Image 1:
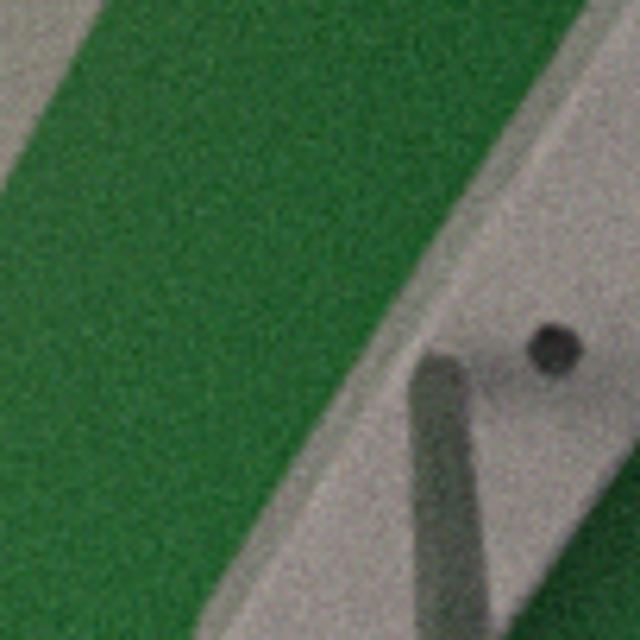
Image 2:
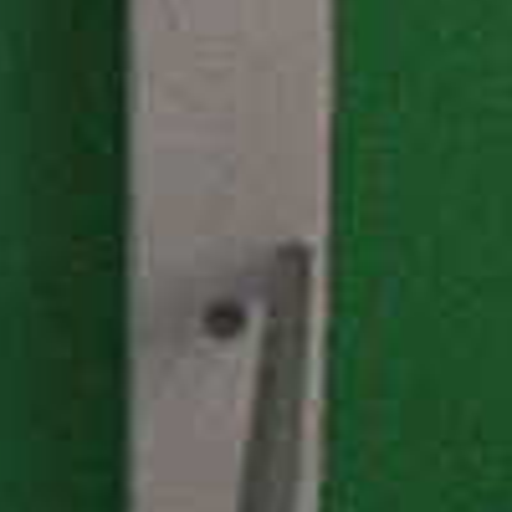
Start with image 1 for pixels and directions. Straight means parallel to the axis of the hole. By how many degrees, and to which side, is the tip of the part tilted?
3° to the left
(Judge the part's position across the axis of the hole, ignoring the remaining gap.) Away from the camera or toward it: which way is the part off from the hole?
away
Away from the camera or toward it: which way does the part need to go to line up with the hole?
toward
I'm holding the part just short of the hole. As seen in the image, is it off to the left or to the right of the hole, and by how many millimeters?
To the left, 8.9 mm
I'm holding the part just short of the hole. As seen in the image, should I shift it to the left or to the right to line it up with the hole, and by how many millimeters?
To the right, 8.9 mm
